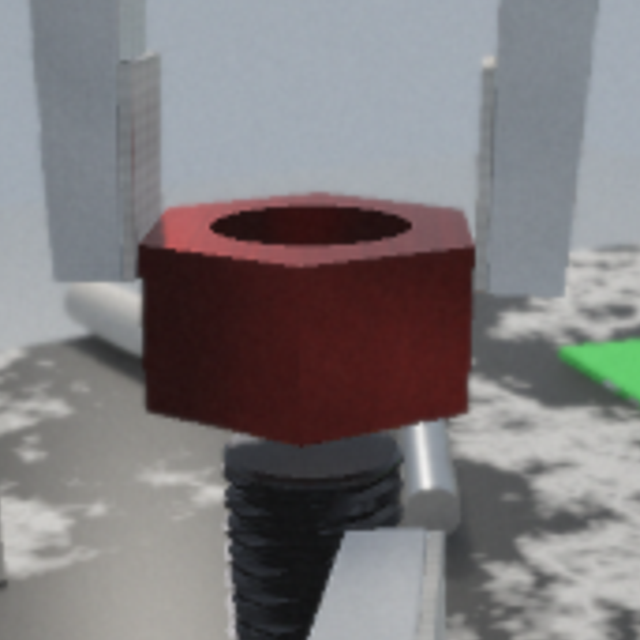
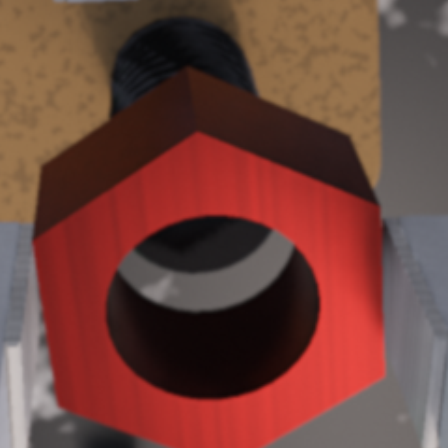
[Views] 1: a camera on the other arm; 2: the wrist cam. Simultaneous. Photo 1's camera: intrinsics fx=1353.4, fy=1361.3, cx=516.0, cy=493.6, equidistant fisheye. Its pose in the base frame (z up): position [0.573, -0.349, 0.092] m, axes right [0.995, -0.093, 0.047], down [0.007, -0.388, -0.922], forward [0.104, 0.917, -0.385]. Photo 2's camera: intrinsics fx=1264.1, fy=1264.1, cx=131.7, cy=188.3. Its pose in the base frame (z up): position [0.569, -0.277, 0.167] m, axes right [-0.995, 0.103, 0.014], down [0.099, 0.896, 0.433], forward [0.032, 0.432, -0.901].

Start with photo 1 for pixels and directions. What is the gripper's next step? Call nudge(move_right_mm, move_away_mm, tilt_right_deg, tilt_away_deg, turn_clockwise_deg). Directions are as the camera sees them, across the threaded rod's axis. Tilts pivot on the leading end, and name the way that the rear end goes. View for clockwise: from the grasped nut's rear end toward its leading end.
nudge(0.1, 0.2, 0, 0, 0)
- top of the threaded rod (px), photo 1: (312,445)
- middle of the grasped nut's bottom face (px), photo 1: (310,385)
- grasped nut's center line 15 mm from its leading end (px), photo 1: (310,243)
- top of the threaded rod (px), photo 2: (196,201)
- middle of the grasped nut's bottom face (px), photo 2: (201,228)
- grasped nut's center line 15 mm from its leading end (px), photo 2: (211,300)
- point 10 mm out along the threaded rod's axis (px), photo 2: (202,243)
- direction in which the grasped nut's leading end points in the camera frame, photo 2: [-0.02, -0.43, 0.90]
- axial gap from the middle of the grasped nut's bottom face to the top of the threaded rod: 0.0068 m
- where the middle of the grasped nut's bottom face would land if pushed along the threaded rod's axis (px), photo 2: (197,200)
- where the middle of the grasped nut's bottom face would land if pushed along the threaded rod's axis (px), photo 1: (311,446)
